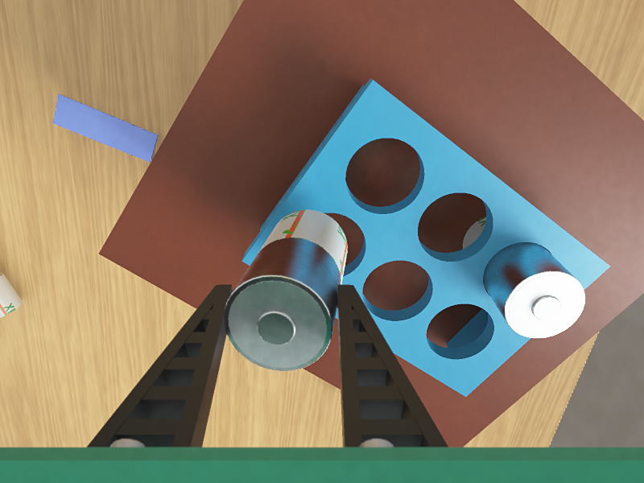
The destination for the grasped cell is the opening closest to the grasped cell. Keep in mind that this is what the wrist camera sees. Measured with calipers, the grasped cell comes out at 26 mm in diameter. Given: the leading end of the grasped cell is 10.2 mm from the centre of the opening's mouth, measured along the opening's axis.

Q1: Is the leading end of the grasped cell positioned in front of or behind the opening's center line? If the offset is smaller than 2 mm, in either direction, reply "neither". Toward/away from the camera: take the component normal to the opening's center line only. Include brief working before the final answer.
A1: Tip at [308, 246], opening at [329, 247]
Gap along the axis ≈ 10.2 mm
Pushed straight in, it lands at [309, 234]
Its miss has a component of 12.7 px toward the viewer
Scale that way ≈ 2.55 px/mm
Offset = 12.7 / 2.55 = 5.0 mm
So: In front
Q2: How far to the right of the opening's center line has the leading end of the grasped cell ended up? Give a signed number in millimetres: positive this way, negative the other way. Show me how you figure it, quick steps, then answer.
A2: Tip at [308, 246], opening at [329, 247]
Gap along the axis ≈ 10.2 mm
Pushed straight in, it lands at [309, 234]
Its miss has a component of 19.5 px to the left
Scale that way ≈ 2.8 px/mm
Offset = 19.5 / 2.8 = 7.0 mm
So: -7.0
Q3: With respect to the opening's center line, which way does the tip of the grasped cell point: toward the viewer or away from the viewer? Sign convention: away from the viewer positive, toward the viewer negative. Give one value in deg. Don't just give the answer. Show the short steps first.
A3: Tip at [308, 246]
50 mm back along its center line: [276, 326]
If it were straight, that would be at [303, 337]
The difference has a component of 9.7 px toward the viewer
At about 3.53 px/mm, that's 9.7 / 3.53 = 2.7 mm
Its back end leans asin(2.7 / 50) = 3° that way, so its tip points away from the viewer
So: 3
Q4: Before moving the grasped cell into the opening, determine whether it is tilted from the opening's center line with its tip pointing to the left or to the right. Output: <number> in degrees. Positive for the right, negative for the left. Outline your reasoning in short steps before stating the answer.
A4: Tip at [308, 246]
50 mm back along its center line: [276, 326]
If it were straight, that would be at [303, 337]
The difference has a component of 26.5 px to the left
At about 4.27 px/mm, that's 26.5 / 4.27 = 6.2 mm
Its back end leans asin(6.2 / 50) = 7° that way, so its tip points to the right
So: 7
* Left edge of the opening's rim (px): [292, 246]
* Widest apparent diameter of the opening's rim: 74 px
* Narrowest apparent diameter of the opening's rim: 66 px
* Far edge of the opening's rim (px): [328, 279]
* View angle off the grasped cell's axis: 24°
